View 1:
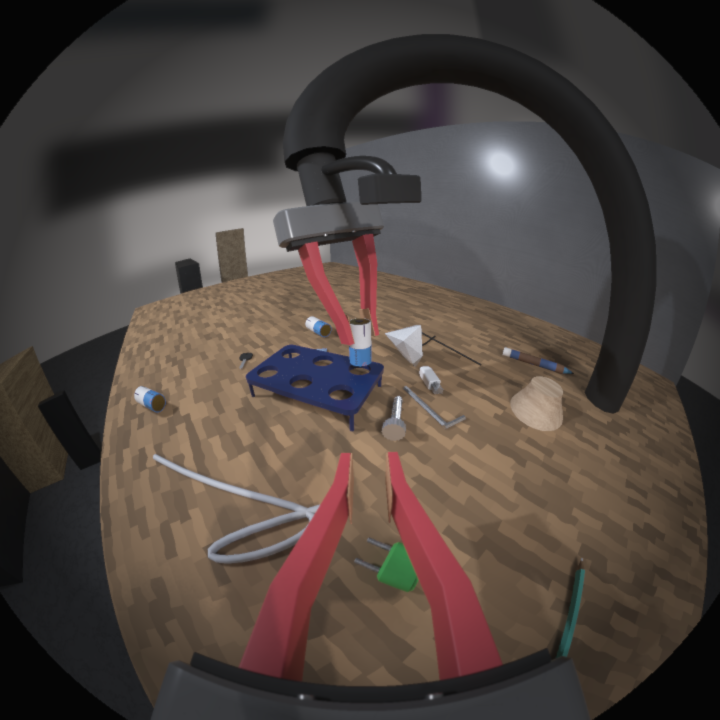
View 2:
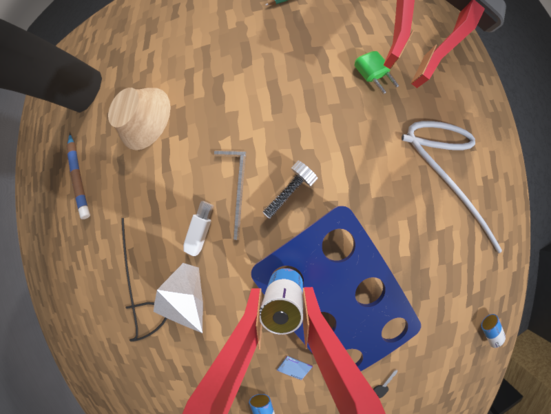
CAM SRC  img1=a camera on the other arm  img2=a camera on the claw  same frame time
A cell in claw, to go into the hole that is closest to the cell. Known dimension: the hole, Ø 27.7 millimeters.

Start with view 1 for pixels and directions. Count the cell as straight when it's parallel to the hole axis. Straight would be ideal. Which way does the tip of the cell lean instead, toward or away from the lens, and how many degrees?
Toward the lens, 4°

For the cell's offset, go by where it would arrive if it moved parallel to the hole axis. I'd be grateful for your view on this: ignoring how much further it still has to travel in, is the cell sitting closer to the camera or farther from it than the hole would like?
closer

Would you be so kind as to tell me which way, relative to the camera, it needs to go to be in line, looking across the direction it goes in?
Away from the camera
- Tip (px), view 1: (360, 361)
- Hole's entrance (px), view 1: (359, 368)
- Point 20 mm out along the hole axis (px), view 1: (359, 354)
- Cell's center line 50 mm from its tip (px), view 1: (359, 321)
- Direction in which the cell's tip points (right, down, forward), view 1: [0.03, 0.90, 0.44]
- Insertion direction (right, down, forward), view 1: [-0.01, 0.87, 0.50]
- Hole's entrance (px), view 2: (287, 281)
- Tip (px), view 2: (286, 283)
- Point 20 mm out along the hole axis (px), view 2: (285, 290)
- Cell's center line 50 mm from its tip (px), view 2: (280, 317)
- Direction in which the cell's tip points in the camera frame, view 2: [0.11, -0.08, 0.99]
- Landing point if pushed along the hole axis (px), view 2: (286, 279)
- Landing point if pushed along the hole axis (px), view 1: (360, 369)
